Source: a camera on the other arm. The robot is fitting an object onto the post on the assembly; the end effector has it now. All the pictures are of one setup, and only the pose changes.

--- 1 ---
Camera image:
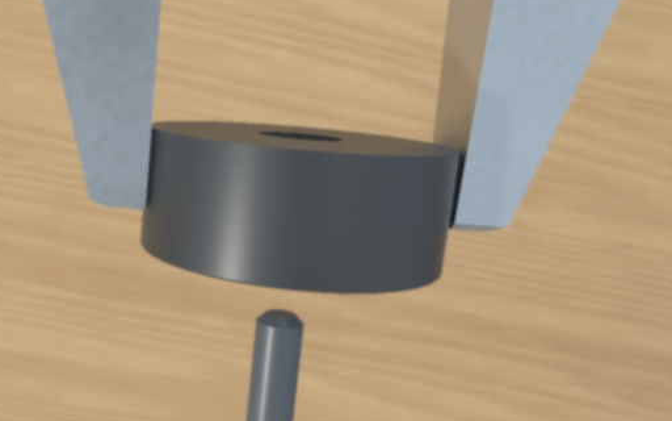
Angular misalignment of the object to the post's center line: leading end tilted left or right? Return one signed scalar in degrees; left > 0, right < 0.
0
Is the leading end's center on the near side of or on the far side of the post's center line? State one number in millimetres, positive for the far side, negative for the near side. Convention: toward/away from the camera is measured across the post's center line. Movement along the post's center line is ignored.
0.0
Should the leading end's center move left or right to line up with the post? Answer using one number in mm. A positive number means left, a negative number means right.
0.0
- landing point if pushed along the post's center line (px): (281,313)
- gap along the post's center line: 7.8 mm

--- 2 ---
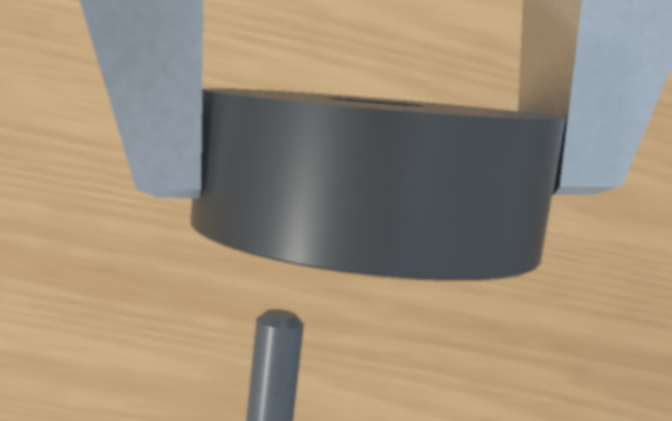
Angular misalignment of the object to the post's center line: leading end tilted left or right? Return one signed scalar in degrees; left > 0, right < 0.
0
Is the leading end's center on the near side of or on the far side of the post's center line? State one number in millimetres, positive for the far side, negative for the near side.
-11.6
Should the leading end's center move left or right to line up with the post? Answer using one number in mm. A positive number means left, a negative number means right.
7.9
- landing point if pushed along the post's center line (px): (343,349)
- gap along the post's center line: 13.0 mm

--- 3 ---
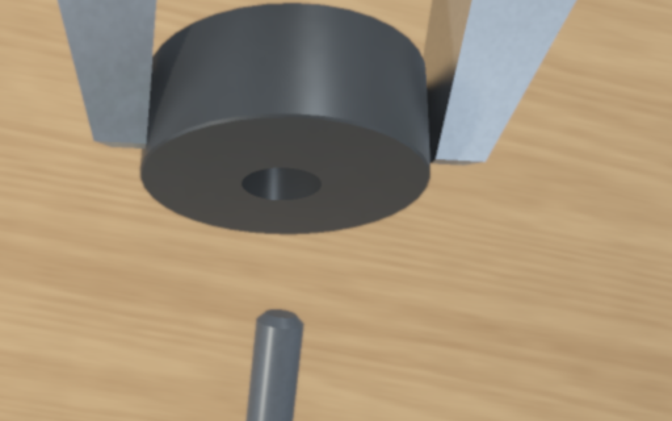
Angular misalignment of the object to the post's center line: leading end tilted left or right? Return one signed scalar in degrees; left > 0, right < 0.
-5
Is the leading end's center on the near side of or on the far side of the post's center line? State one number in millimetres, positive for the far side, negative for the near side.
5.6
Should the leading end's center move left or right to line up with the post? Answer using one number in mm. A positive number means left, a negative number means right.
-1.7
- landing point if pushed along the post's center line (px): (269,300)
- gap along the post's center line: 15.8 mm

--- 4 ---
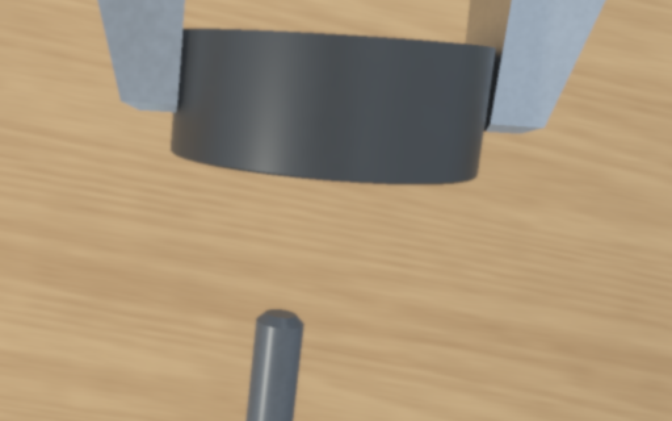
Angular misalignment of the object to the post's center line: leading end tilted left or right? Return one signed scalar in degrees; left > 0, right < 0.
0
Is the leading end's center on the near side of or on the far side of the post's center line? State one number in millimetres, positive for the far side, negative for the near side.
1.5
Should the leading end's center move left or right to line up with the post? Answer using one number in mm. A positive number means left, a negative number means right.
2.7
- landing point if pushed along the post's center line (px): (302,312)
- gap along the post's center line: 19.6 mm

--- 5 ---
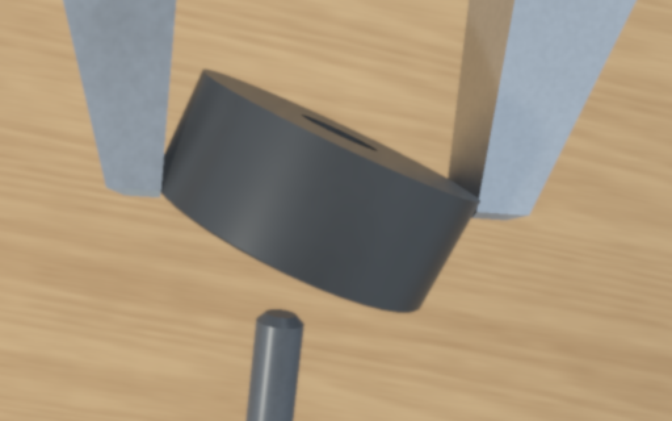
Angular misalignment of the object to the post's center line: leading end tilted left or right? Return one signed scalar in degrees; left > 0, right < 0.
20
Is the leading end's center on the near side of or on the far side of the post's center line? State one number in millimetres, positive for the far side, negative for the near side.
2.3
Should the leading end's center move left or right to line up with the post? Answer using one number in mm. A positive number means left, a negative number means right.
-0.4
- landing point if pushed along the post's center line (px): (278,308)
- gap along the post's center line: 9.4 mm

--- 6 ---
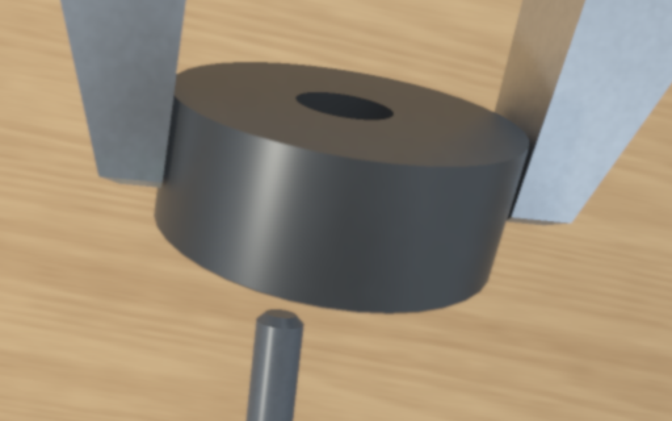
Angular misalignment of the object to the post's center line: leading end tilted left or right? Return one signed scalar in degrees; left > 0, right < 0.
5
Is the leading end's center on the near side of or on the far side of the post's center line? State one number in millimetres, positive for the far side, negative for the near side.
-10.6
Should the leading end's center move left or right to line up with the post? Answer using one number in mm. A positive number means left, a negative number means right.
3.3
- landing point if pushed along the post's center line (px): (305,341)
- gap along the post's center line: 12.7 mm
